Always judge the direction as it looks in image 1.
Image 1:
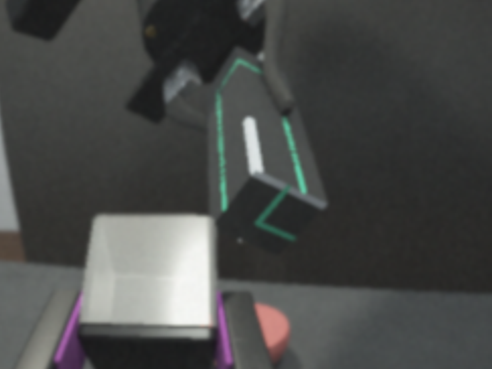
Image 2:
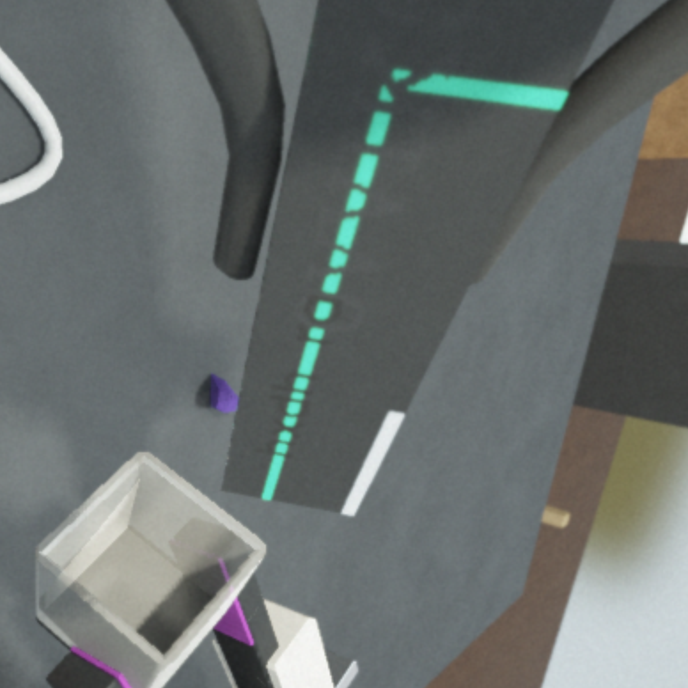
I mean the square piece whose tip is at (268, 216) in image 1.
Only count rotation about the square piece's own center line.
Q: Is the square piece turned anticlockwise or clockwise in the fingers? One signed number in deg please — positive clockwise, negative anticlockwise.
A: -11
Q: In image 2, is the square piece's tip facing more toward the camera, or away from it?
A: away
